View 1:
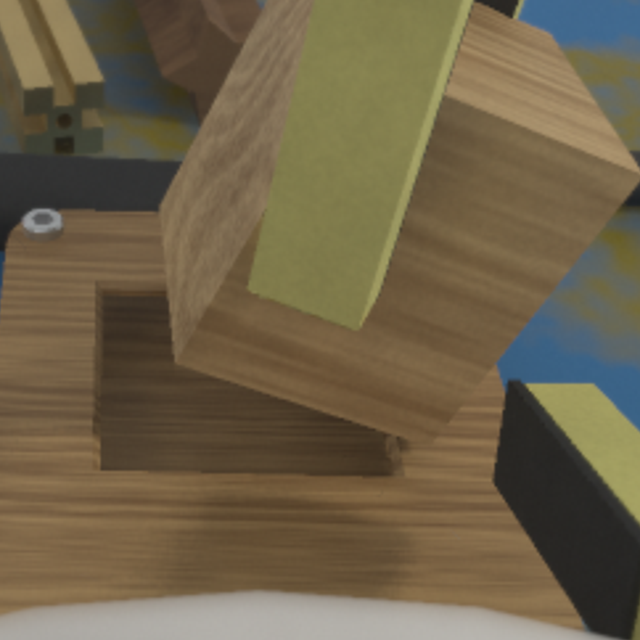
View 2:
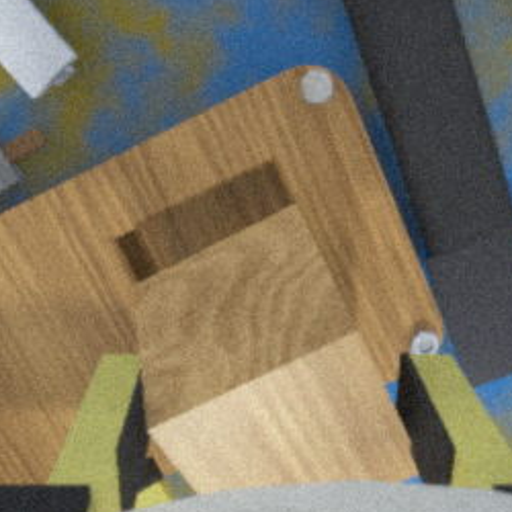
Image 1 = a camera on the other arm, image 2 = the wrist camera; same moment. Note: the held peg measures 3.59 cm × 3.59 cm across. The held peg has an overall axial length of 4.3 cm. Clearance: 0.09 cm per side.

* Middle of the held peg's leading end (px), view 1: (287, 320)
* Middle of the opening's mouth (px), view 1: (237, 370)
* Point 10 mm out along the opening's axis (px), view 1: (245, 314)
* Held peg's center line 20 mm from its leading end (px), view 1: (363, 201)
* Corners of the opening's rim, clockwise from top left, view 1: (102, 284), (355, 290), (396, 472), (100, 464)
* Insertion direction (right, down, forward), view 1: [-0.01, 0.73, 0.68]
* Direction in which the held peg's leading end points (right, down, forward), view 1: [-0.38, 0.71, 0.60]
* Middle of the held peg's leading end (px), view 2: (250, 311)
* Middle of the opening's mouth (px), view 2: (231, 281)
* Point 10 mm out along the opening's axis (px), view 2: (228, 292)
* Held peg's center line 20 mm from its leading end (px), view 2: (269, 369)
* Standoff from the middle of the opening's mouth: 8 mm
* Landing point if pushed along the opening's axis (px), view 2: (251, 302)
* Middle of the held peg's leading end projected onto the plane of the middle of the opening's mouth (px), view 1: (280, 362)
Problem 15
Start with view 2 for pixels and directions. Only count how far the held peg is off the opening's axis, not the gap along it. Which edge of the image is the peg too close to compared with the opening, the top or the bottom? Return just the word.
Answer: bottom
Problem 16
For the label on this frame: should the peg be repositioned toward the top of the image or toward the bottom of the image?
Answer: Top
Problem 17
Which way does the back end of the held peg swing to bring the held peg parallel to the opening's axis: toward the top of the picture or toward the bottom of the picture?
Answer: Up
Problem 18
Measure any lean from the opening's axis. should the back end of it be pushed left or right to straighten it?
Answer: left
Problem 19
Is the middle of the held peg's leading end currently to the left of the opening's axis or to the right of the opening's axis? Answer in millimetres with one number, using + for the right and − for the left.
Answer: +4
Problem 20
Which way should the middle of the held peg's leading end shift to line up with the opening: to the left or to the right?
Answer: Left
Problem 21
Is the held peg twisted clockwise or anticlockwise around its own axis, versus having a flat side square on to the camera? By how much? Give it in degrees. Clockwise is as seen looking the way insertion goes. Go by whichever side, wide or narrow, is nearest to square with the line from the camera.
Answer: Anticlockwise, 10°
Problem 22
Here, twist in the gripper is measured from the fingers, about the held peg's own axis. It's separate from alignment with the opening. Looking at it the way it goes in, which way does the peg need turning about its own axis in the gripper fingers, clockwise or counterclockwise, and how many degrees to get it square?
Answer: 25° clockwise
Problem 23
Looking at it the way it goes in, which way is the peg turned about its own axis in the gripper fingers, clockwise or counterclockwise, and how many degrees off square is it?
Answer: 25° counterclockwise
